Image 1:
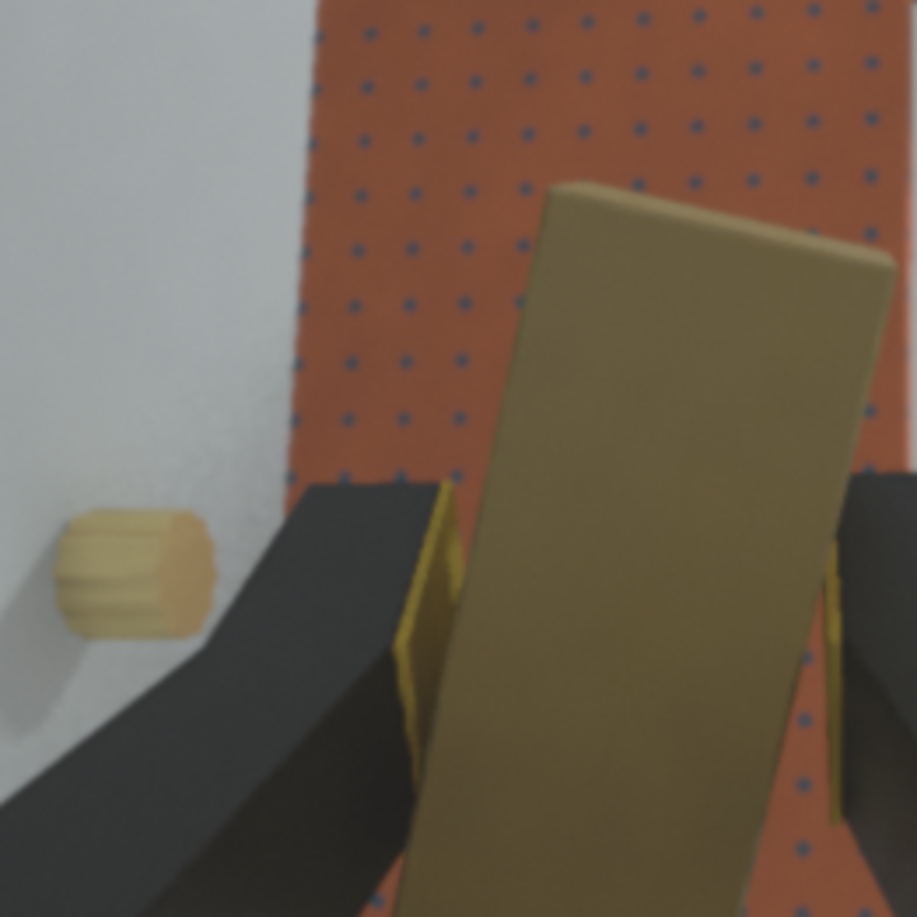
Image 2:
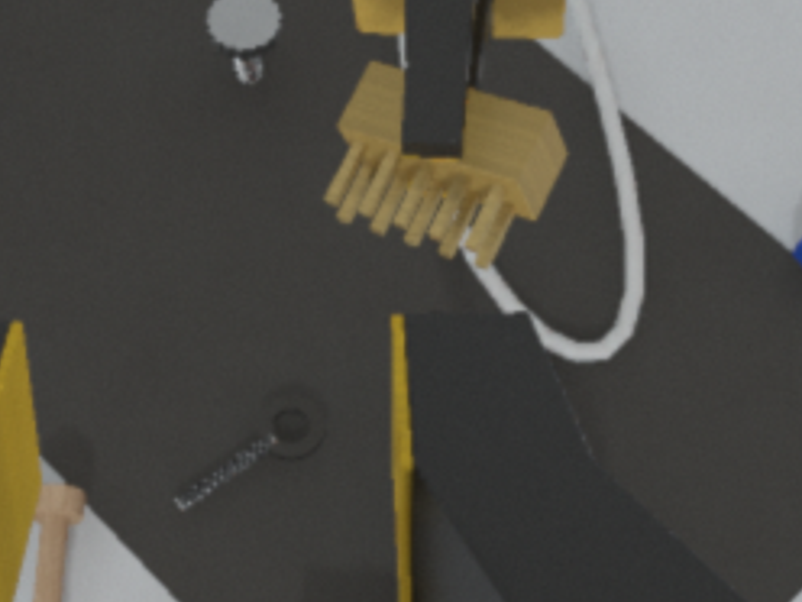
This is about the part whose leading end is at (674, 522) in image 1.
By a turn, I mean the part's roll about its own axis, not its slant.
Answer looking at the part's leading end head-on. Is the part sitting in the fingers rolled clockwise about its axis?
No
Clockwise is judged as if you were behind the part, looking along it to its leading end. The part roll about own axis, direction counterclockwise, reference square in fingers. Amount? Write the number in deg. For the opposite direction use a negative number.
-14.4
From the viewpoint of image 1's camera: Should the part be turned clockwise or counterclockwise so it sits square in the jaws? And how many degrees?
Counterclockwise, 14.4°
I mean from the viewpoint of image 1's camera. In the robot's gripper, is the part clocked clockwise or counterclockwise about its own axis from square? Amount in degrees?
Clockwise, 14.4°
